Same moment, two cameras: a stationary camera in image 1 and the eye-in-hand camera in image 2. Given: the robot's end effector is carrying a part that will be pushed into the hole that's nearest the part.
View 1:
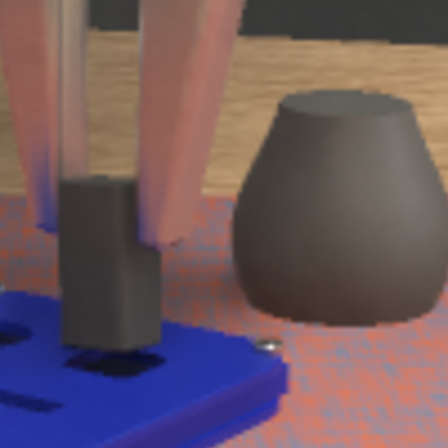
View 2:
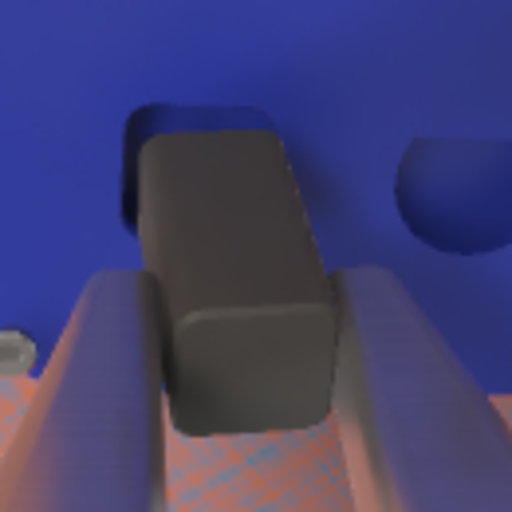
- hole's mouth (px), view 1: (115, 361)
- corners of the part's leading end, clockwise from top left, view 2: (144, 136), (278, 130), (270, 239), (143, 246)

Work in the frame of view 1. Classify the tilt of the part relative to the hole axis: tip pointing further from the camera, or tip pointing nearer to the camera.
nearer

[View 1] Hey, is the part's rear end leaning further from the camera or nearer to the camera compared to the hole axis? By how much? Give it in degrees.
further, 8.9 degrees
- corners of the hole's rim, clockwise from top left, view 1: (56, 364), (105, 344), (174, 358), (125, 379)

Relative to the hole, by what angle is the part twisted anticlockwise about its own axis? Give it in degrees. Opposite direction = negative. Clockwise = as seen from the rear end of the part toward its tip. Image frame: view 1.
2.5
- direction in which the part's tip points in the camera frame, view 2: [-0.09, -0.43, 0.90]

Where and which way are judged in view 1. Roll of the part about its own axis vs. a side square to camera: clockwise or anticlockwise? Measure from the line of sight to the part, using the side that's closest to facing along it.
clockwise
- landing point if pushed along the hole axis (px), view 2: (208, 177)
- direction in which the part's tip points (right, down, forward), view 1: [-0.02, 0.96, 0.27]
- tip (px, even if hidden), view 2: (209, 189)
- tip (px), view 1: (111, 345)
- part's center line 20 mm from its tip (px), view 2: (238, 305)
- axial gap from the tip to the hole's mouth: 3 mm
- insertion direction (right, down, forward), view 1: [-0.04, 0.91, 0.41]
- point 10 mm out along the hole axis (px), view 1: (115, 309)
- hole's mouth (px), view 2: (197, 174)
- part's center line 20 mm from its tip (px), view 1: (109, 237)
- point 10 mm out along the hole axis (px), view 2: (202, 217)

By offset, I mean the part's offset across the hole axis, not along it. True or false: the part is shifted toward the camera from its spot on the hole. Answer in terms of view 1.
False

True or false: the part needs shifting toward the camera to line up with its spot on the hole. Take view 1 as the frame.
True
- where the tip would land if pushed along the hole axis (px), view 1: (111, 360)
